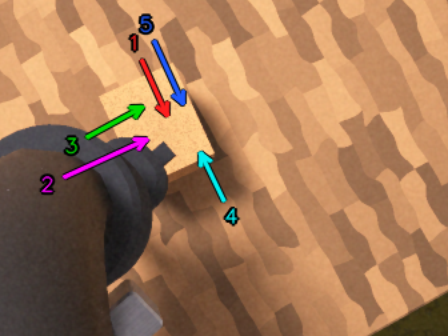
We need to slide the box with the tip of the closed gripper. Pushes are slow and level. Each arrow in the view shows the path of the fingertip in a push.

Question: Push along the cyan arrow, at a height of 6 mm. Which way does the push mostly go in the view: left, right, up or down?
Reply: up

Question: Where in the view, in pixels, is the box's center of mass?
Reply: (159, 132)

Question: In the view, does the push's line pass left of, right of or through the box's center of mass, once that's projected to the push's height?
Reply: Right of it

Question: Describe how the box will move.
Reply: It slides, and turns counterclockwise by about 20° (seen from above).
